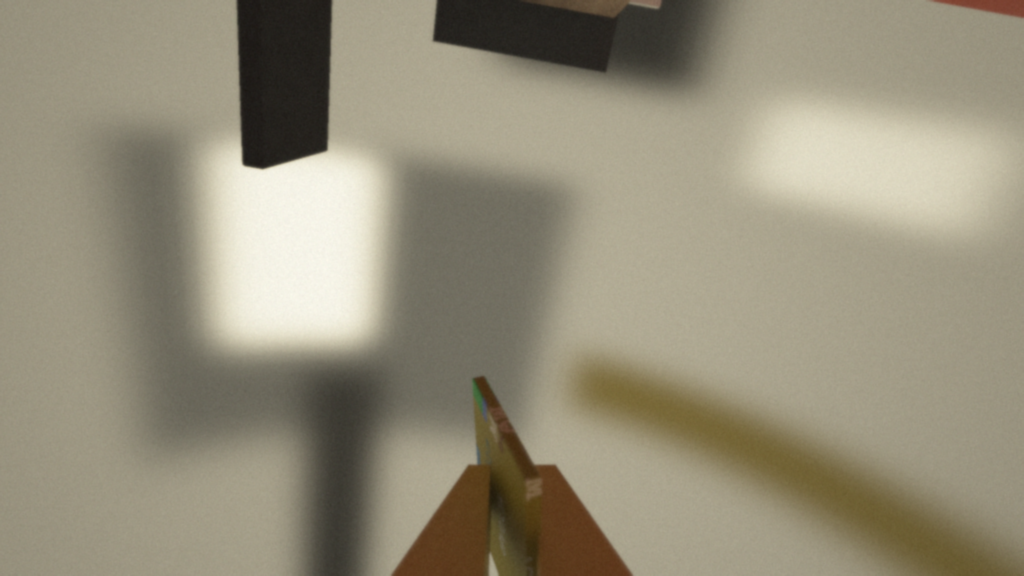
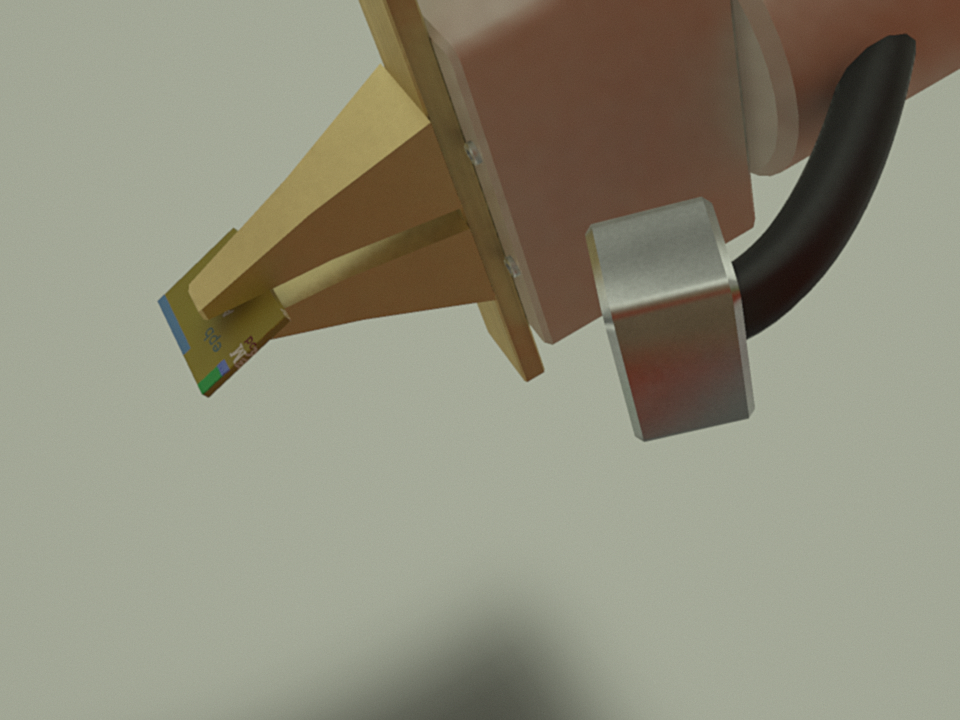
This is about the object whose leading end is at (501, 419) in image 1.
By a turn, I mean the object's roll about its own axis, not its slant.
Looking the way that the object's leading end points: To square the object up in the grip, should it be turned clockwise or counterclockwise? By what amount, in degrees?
counterclockwise, 19°

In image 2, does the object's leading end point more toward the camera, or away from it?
toward

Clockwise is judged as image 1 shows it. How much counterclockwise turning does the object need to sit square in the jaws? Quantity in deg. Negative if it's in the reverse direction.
-19

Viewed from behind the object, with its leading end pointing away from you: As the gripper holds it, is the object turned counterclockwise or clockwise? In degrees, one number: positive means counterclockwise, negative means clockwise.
-19

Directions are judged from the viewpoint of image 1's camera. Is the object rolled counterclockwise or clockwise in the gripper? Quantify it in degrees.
counterclockwise, 19°
